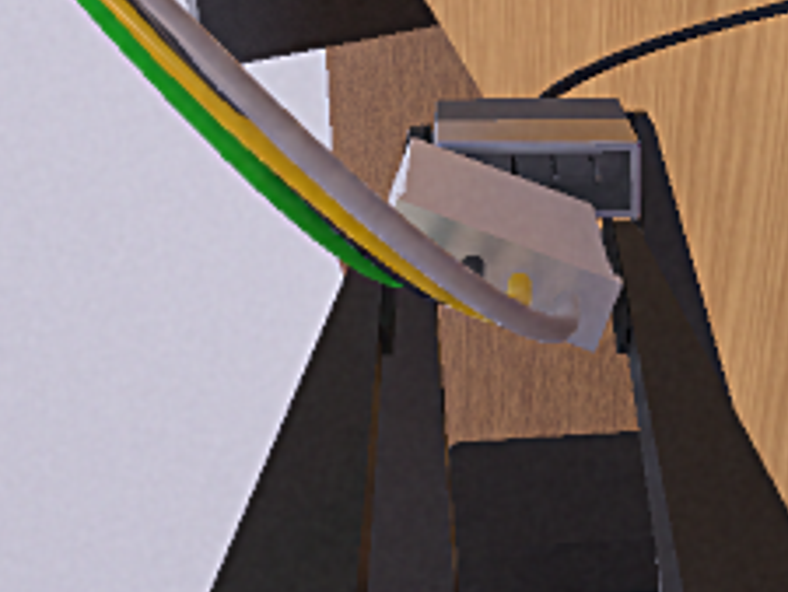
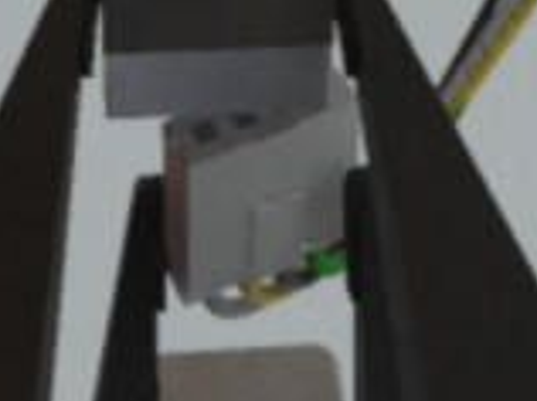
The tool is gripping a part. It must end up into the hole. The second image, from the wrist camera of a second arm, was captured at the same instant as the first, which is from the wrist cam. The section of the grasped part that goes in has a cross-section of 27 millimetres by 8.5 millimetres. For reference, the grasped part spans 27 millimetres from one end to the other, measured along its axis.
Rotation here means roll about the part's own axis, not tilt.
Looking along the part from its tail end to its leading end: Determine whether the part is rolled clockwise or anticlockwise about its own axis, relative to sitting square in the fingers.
Clockwise

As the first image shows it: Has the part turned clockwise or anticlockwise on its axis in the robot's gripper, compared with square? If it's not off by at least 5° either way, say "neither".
Clockwise
